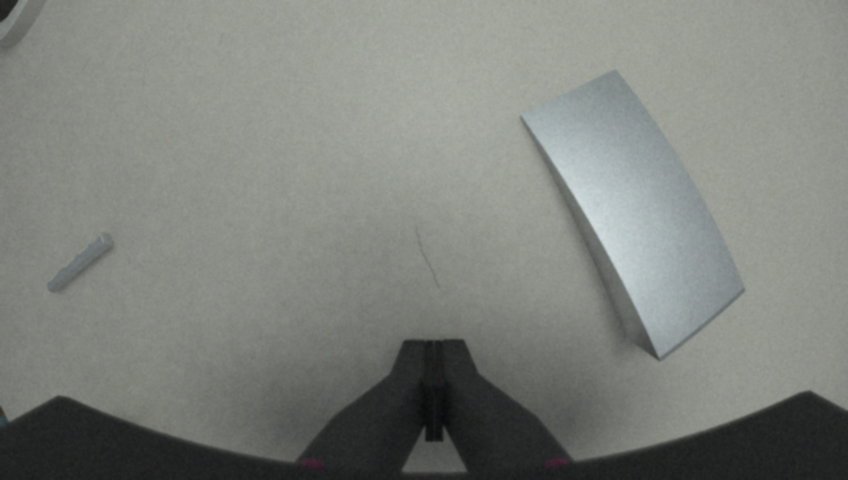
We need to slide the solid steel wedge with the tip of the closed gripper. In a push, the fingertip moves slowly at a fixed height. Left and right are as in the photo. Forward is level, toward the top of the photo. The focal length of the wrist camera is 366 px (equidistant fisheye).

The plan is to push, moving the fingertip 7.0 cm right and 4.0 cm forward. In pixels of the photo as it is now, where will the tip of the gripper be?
(626, 251)

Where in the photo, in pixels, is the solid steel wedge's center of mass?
(652, 235)

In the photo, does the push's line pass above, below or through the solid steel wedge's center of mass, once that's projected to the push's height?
Through it

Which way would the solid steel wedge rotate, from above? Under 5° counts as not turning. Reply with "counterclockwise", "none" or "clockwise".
none

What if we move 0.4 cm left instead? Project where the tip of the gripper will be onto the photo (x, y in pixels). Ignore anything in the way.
(423, 363)
